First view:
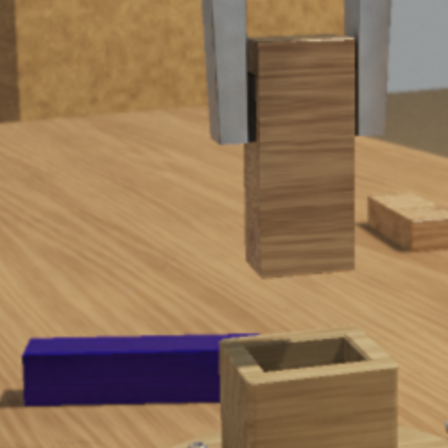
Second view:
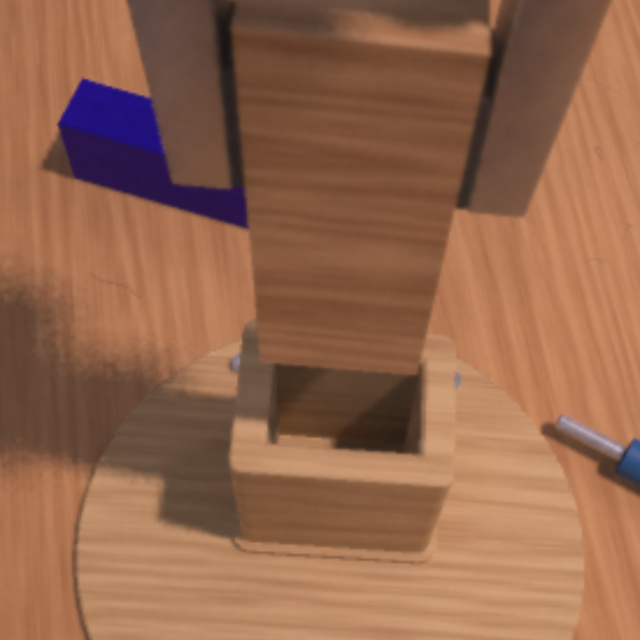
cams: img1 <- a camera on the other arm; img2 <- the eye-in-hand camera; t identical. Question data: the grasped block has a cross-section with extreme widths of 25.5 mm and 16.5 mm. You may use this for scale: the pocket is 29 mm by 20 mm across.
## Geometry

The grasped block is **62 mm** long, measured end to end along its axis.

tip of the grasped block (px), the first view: (298, 266)
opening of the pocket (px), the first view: (306, 351)
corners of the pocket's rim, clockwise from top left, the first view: (245, 344), (343, 334), (369, 359), (264, 371)
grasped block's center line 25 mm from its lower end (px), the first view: (298, 175)
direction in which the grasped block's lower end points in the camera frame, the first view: [0.02, 0.99, 0.16]
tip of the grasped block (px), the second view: (342, 326)
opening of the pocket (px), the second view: (346, 400)
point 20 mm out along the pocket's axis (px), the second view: (351, 341)
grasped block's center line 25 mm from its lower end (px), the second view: (349, 223)
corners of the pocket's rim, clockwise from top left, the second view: (274, 348), (423, 361), (420, 453), (265, 441)
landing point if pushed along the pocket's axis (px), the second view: (336, 399)
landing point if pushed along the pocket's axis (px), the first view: (299, 352)
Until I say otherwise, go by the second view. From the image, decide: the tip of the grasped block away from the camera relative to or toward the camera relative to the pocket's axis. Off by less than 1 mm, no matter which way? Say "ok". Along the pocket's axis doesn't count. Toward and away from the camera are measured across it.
ok
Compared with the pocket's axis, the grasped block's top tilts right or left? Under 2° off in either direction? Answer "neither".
neither
